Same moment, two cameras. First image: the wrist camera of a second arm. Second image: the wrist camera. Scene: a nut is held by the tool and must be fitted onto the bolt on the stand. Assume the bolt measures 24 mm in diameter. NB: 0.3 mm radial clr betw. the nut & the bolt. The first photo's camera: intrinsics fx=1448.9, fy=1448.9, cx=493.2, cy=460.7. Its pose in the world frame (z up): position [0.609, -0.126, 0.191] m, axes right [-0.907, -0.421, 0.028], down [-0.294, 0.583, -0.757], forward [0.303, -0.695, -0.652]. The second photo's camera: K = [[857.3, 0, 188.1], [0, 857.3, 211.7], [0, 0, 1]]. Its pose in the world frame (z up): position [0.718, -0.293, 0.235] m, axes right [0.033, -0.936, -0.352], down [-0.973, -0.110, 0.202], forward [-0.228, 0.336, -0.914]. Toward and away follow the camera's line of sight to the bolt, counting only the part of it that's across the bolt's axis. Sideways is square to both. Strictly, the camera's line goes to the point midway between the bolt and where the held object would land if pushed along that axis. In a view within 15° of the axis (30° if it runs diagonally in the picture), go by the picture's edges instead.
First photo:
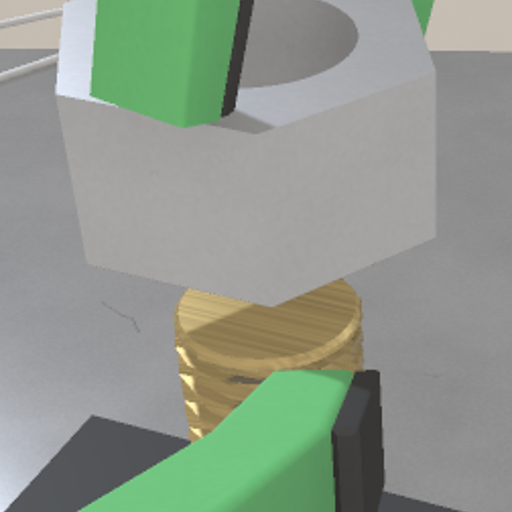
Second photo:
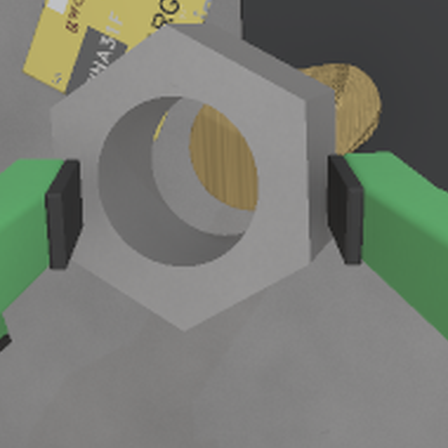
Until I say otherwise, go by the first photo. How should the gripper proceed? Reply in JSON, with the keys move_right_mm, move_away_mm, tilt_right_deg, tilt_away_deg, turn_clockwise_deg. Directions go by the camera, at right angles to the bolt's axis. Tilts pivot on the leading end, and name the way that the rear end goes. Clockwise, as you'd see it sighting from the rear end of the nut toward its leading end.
{"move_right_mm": -0.1, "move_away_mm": 0.2, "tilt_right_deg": 0, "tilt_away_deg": 0, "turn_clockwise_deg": 0}
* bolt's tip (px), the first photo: (267, 306)
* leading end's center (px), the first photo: (258, 201)
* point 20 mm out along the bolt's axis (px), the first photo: (254, 162)
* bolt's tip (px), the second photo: (247, 148)
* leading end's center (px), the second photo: (220, 162)
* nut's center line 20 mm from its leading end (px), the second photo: (176, 182)
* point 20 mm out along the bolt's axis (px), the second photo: (211, 165)
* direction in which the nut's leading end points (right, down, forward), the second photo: [0.35, -0.20, 0.91]
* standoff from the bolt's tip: 15 mm
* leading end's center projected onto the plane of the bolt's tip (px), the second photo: (246, 149)
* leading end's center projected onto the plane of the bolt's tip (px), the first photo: (268, 307)
